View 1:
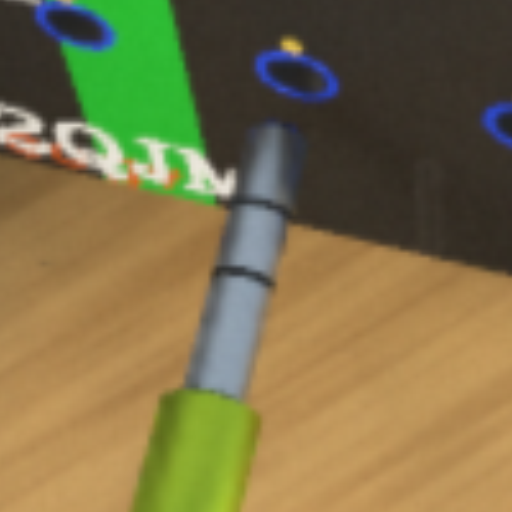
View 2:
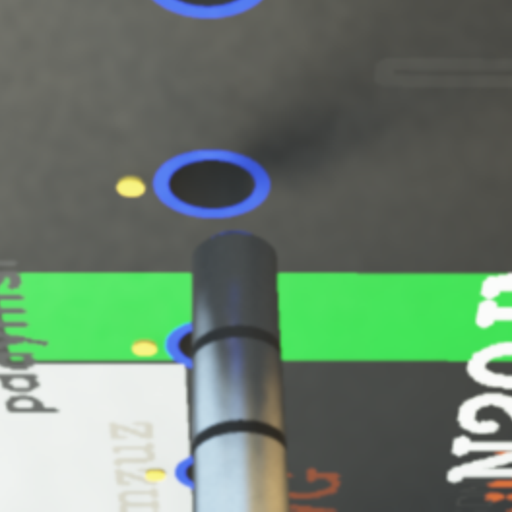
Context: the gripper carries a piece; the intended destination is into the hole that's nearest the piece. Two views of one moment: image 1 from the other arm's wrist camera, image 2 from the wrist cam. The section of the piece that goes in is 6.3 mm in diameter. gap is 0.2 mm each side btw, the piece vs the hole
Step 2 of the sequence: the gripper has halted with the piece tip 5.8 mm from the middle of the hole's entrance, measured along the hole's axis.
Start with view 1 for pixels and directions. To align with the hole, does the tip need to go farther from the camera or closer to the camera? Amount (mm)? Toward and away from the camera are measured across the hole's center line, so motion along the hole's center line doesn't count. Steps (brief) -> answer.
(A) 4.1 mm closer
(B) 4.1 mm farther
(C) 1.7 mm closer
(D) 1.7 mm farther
View 1: tip at [280, 131], hole at [296, 75]
View 2: tip at [233, 249], hole at [212, 184]
Let g be the gap along the axis, d the offset away from view 1's camera, and s the offset to the right in view 1
s ≈ 0.3 mm
In view 1 it looks 5.9 mm out along the axis: 0.88 g + 0.48 d = 5.9
In view 2 it looks 1.7 mm across the axis (right is positive): 0.98 d + 0.21 s = 1.7
Solving: g = 5.8 mm, d = 1.7 mm
=> C
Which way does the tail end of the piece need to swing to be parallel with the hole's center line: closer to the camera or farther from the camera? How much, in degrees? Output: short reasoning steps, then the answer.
If it were straight, the piece would be seen about 63° from end-on
It's seen about 64° from end-on
Its tail end leans 64 - 63 = 1° farther from the camera, so its tip points closer to the camera
=> 1° closer
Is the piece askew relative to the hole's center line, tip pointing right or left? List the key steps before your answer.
Tip at [280, 131]
30 mm back along its center line: [211, 409]
If it were straight, that would be at [185, 400]
The difference has a component of 27.3 px right
At about 10.63 px/mm, that's 27.3 / 10.63 = 2.6 mm
Its tail end leans asin(2.6 / 30) = 5° that way, so its tip points left
=> left
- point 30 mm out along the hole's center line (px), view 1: [204, 338]
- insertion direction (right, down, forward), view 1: [0.26, -0.84, 0.48]
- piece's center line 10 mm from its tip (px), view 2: [237, 363]
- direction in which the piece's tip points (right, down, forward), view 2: [-0.05, -0.70, 0.72]
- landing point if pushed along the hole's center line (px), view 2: [234, 185]
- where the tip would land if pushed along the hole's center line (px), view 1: [296, 84]
